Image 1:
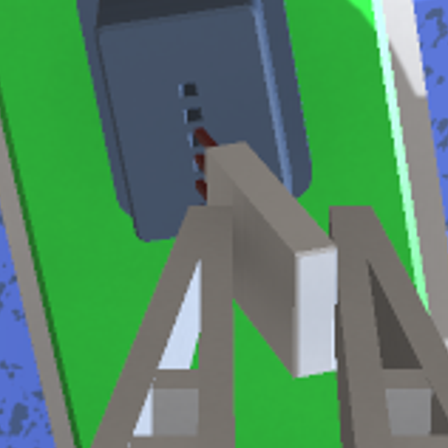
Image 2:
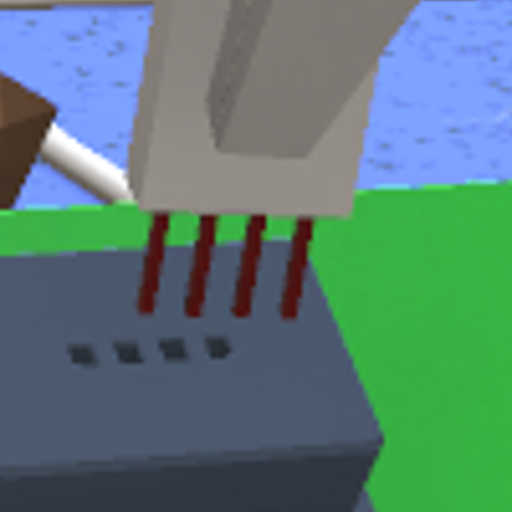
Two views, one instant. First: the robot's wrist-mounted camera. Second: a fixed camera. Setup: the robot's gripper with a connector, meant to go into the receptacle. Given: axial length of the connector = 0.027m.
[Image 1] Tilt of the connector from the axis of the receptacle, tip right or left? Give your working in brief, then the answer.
Tip at x=199, y=170
20 mm back along its center line: x=282, y=272
If it were straight, that would be at x=197, y=290
The difference has a component of 85.0 px right
At about 12.39 px/mm, that's 85.0 / 12.39 = 6.9 mm
Its back end leans asin(6.9 / 20) = 20° that way, so its tip points left
Answer: left
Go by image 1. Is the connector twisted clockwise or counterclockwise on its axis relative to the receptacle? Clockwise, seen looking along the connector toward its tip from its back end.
clockwise
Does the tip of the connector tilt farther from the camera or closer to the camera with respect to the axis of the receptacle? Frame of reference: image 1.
farther
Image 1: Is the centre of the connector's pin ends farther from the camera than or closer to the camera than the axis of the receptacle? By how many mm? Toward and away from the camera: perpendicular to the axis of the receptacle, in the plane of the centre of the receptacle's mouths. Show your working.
Image 1: tip at x=199, y=170, receptacle at x=195, y=128
Image 2: tip at x=216, y=314, receptacle at x=151, y=350
Let g be the gap along the axis, d the offset away from image 1's camera, and s the offset to the right in image 1
s ≈ 0.4 mm
In image 1 it looks 3.7 mm out along the axis: 0.47 g + 0.88 d = 3.7
In image 2 it looks 3.0 mm out along the axis: 0.7 g + 0.29 d + 0.65 s = 3.0
Solving: g = 2.8 mm, d = 2.7 mm
Answer: farther, 2.7 mm
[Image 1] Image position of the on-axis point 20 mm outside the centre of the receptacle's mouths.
x=193, y=242
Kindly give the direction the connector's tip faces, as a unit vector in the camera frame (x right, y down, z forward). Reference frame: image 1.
[-0.34, -0.32, 0.88]
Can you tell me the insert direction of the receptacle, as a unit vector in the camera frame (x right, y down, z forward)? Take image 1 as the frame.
[0.00, -0.39, 0.92]
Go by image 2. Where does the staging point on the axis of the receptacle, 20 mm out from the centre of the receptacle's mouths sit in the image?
x=257, y=89
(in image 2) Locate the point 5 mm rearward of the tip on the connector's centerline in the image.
x=231, y=228
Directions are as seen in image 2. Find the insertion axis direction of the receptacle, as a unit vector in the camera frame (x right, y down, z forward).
[-0.21, 0.69, 0.70]
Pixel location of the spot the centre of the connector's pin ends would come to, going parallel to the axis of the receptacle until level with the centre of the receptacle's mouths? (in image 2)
x=201, y=349
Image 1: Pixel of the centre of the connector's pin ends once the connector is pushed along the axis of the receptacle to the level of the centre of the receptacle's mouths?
x=199, y=155
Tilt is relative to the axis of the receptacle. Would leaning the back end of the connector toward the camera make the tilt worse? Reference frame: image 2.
No
